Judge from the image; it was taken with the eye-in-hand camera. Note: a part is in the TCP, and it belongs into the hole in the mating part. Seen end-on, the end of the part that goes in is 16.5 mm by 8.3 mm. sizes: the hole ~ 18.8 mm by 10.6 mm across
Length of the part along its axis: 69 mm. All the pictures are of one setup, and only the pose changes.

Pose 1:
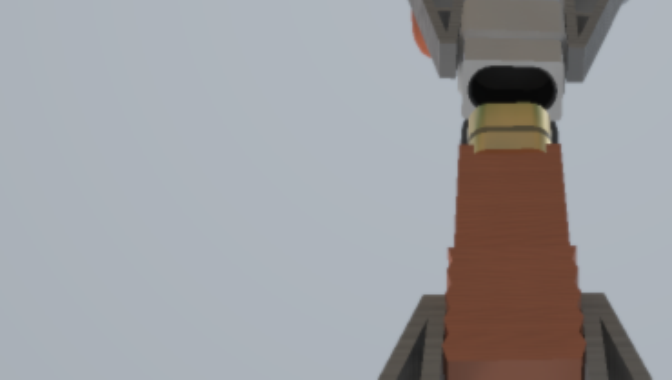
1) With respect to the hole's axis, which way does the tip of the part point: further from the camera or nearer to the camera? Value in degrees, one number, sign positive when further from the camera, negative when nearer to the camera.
-8.8

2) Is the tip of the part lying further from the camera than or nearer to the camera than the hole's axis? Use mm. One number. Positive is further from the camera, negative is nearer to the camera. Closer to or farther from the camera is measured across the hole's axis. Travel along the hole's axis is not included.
-4.8
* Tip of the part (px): (509, 119)
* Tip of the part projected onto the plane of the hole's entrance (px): (508, 70)

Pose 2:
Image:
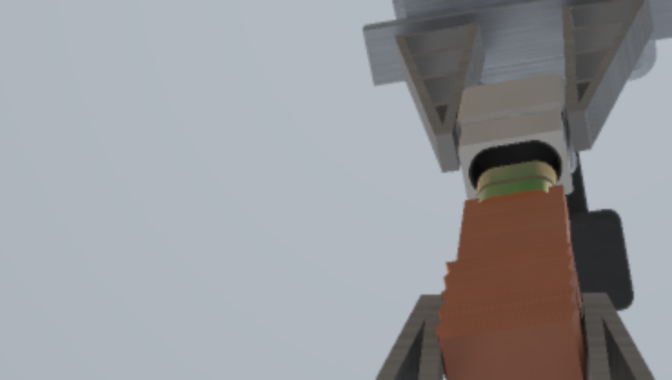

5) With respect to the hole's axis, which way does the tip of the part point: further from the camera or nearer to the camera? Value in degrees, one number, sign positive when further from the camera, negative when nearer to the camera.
0.0

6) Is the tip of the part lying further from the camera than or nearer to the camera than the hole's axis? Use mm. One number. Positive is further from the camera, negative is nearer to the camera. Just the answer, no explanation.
-0.6
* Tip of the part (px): (517, 182)
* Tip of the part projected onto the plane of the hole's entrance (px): (517, 167)

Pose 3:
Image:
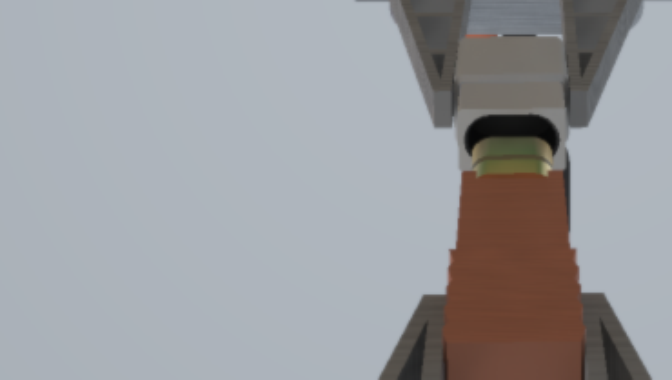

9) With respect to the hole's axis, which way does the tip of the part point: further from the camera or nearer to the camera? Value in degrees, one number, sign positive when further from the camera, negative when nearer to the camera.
0.0

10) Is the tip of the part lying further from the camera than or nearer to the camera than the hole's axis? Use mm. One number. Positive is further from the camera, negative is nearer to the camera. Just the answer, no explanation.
0.0
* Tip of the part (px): (512, 154)
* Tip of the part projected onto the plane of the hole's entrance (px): (511, 140)

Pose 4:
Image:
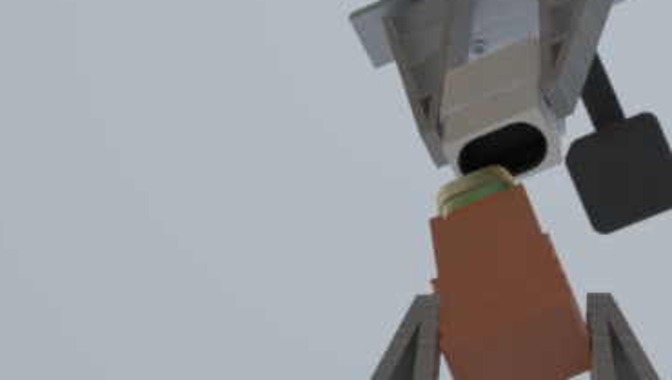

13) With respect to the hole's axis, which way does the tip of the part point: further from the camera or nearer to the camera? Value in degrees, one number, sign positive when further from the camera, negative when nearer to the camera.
8.8

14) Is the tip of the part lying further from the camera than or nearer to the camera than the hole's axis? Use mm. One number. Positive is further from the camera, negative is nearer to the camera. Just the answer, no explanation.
2.8
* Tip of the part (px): (474, 191)
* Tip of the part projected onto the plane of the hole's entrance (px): (476, 165)

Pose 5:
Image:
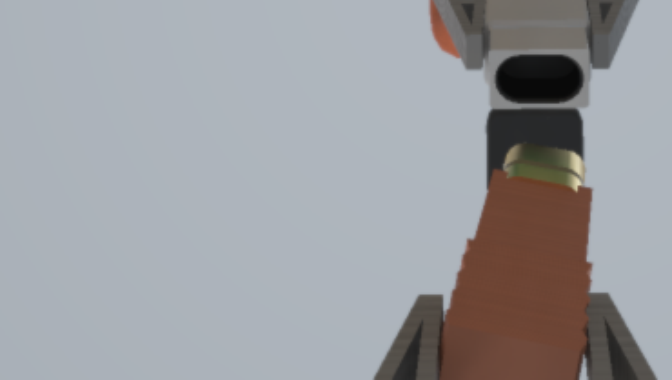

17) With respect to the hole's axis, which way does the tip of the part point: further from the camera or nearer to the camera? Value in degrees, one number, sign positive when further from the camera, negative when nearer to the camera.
2.9

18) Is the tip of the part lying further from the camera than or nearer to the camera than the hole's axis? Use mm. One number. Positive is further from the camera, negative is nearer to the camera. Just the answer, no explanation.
7.2
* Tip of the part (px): (545, 164)
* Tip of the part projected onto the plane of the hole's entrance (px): (541, 108)

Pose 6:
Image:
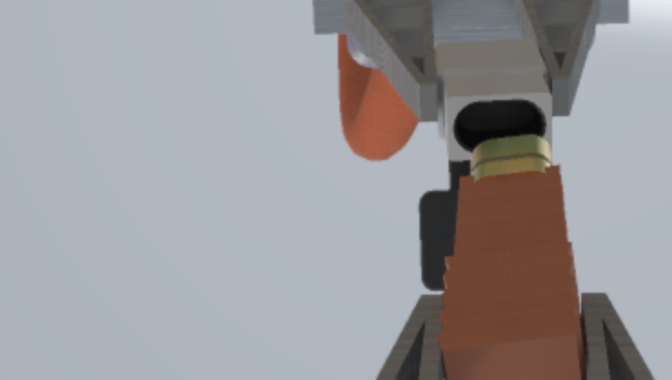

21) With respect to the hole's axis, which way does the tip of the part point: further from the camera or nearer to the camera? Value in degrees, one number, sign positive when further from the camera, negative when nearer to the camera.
-4.3

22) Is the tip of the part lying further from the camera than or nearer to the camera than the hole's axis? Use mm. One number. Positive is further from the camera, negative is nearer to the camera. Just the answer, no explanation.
1.6
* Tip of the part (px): (511, 154)
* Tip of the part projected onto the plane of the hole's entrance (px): (505, 132)

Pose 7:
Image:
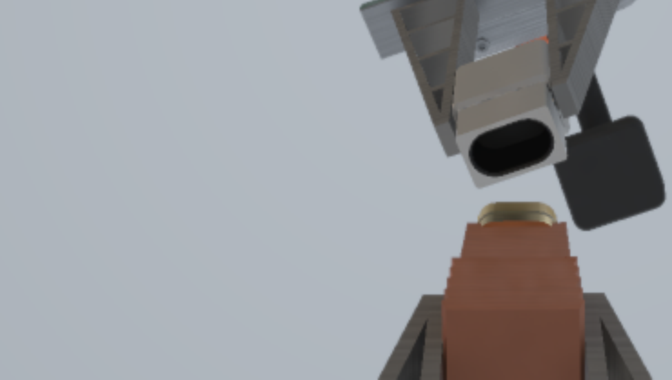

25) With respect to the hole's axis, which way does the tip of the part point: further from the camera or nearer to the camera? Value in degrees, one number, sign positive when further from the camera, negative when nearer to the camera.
15.7

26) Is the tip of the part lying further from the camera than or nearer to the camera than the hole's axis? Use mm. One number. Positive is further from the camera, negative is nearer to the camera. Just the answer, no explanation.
2.7
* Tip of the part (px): (517, 220)
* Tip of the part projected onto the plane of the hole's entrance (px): (516, 158)
